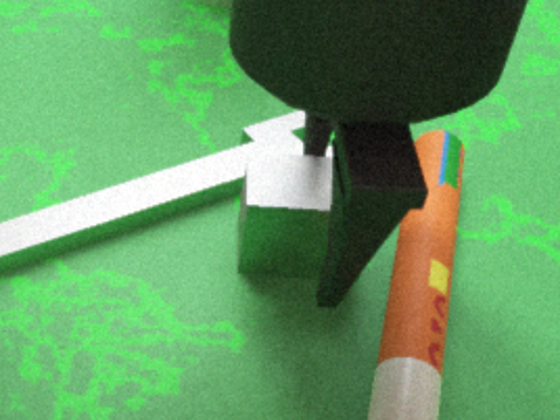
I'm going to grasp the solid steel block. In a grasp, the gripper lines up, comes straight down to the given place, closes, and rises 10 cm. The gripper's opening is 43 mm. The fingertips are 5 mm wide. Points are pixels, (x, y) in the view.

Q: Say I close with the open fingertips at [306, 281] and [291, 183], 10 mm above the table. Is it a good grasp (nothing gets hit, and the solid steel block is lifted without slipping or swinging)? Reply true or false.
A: true
